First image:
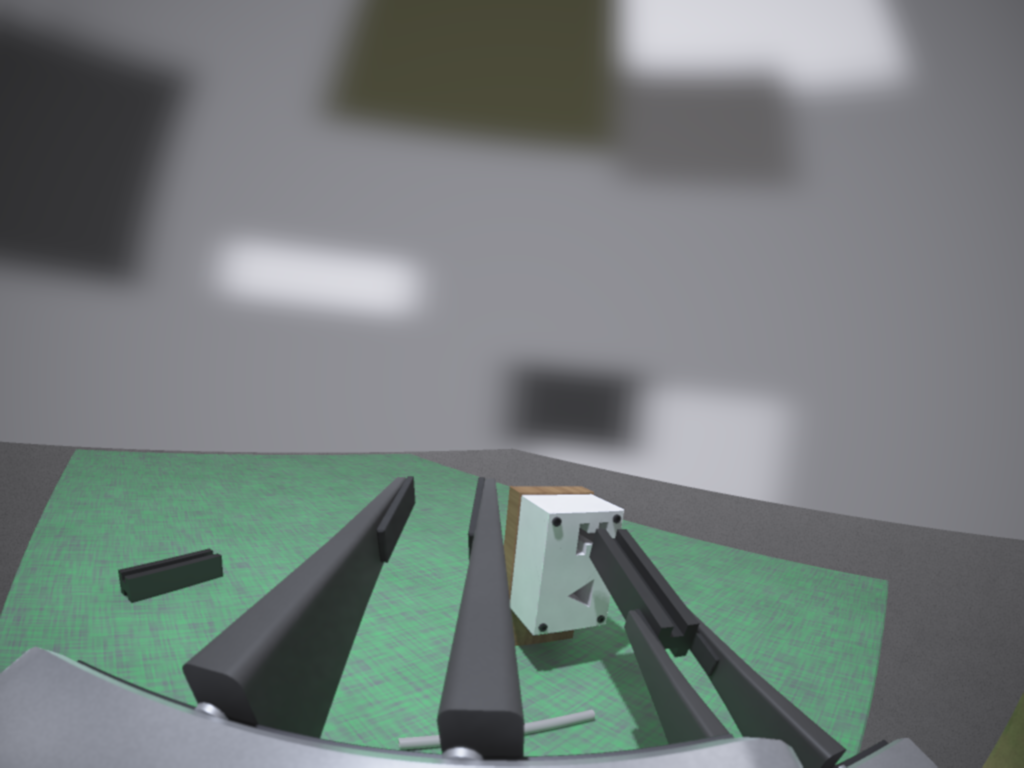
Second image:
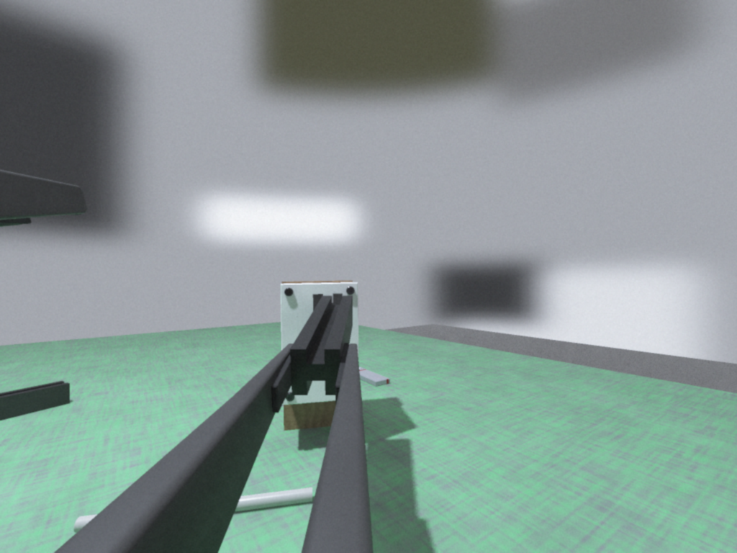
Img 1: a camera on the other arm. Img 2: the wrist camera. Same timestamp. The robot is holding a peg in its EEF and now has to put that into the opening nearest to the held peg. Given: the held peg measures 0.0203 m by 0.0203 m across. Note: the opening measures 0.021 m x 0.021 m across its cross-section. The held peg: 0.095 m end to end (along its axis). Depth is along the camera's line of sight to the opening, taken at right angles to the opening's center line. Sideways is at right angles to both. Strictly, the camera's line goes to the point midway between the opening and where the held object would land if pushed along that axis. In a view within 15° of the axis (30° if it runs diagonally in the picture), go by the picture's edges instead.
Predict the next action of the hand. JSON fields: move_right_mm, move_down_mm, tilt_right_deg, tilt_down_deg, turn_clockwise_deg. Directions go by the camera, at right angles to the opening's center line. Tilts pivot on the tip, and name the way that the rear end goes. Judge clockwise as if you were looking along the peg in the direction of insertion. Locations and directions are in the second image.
{"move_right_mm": -6.0, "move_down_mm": -0.4, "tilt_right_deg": 11, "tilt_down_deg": -11, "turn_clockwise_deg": 0}
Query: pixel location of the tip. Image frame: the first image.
[607, 543]
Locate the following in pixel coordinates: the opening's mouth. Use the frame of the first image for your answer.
[592, 538]
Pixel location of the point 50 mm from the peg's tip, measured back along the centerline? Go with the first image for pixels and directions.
[638, 589]
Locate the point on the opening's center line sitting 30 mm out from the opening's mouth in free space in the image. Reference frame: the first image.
[618, 554]
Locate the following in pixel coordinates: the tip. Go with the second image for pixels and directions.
[337, 310]
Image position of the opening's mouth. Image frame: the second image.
[328, 308]
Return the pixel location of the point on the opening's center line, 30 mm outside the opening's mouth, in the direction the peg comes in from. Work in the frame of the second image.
[331, 312]
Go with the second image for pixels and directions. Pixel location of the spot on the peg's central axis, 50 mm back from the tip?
[328, 335]
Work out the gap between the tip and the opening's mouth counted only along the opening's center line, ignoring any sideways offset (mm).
8.9 mm
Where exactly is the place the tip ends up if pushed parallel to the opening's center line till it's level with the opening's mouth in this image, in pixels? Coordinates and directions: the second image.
[336, 309]
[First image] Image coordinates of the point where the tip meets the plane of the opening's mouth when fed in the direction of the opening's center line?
[600, 538]
